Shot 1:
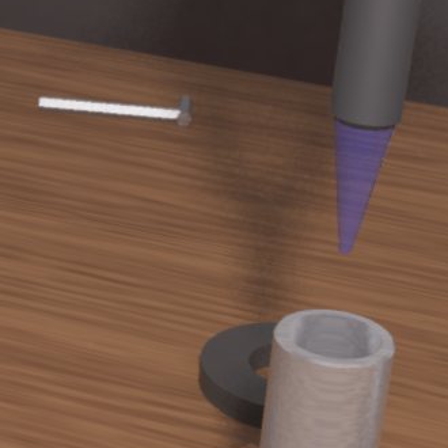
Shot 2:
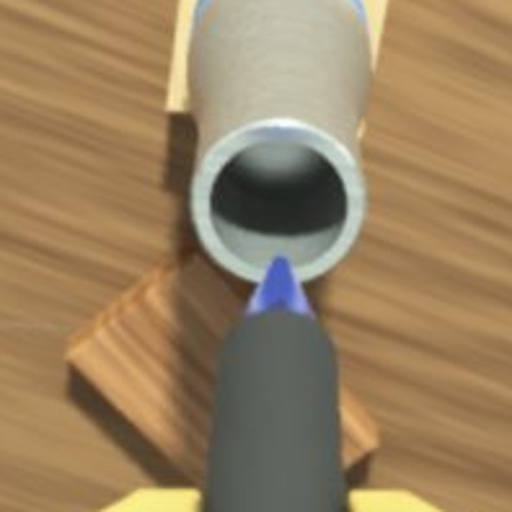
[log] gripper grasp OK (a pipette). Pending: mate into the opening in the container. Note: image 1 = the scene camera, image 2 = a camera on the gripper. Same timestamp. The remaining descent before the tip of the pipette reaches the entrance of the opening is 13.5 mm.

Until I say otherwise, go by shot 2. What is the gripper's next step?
It's lined up and straight, so guide it straight in.
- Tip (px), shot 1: (344, 251)
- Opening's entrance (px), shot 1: (334, 335)
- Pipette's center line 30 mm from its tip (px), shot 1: (374, 52)
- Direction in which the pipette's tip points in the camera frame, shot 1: [-0.10, 0.91, 0.40]
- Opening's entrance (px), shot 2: (278, 206)
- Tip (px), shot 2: (279, 264)
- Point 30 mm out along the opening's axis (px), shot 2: (277, 331)
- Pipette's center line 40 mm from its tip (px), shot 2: (275, 478)
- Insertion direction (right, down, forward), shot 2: [0.01, -0.49, 0.87]
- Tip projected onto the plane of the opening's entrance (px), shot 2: (280, 212)
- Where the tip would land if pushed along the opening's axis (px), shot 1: (333, 333)
